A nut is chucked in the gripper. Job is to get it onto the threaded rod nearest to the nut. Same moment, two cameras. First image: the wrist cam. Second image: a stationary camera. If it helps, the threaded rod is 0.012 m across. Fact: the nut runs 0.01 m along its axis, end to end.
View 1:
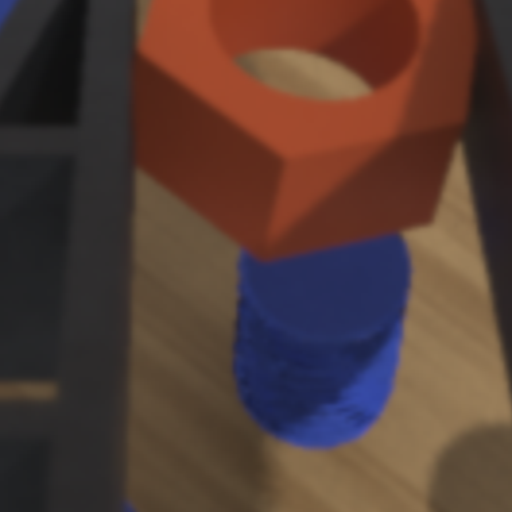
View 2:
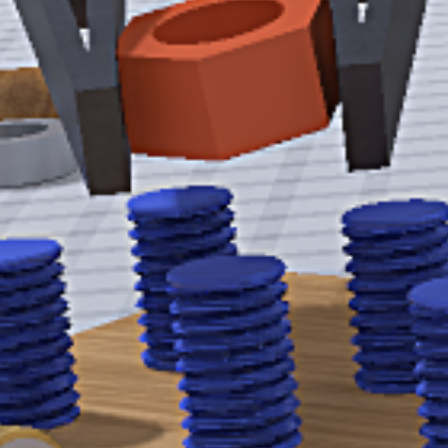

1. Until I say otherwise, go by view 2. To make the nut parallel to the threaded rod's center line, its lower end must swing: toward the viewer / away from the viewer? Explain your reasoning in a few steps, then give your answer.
If it were straight, the nut would be seen about 81° from end-on
It's seen about 72° from end-on
Its back end leans 81 - 72 = 9° toward the viewer, so its lower end points away from the viewer
Answer: toward

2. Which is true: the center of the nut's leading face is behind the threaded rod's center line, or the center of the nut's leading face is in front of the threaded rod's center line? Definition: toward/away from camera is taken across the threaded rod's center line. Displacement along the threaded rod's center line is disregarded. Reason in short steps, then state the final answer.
View 2: lower end at (240, 122), threaded rod at (225, 266)
View 1: lower end at (290, 125), threaded rod at (326, 262)
Let g be the gap along the axis, d the offset away from view 2's camera, and s the offset to the right in view 2
s ≈ 2.9 mm
In view 2 it looks 13.6 mm out along the axis: 0.98 g + 0.2 d = 13.6
In view 1 it looks 8.2 mm out along the axis: 0.46 g - 0.88 d - 0.15 s = 8.2
Solving: g = 14.3 mm, d = -2.3 mm
Answer: in front

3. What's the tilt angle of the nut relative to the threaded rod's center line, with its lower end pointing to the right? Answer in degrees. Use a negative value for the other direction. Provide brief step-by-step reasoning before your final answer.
Lower end at (240, 122)
10 mm back along its center line: (218, 23)
If it were straight, that would be at (230, 18)
The difference has a component of 12.0 px to the left
At about 10.61 px/mm, that's 12.0 / 10.61 = 1.1 mm
Its back end leans asin(1.1 / 10) = 6° that way, so its lower end points to the right
Answer: 6
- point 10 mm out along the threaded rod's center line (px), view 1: (334, 190)
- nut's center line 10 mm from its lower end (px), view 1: (314, 19)
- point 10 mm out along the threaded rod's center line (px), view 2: (215, 165)
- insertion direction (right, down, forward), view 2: [0.09, 0.97, 0.24]
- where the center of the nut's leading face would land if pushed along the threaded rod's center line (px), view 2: (255, 268)
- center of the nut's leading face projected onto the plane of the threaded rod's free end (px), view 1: (281, 233)

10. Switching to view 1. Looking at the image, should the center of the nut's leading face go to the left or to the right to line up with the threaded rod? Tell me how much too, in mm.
right, 3.2 mm

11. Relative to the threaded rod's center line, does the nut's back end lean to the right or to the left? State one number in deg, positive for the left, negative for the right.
-5

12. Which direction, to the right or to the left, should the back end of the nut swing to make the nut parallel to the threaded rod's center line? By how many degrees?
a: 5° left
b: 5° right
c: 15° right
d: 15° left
a
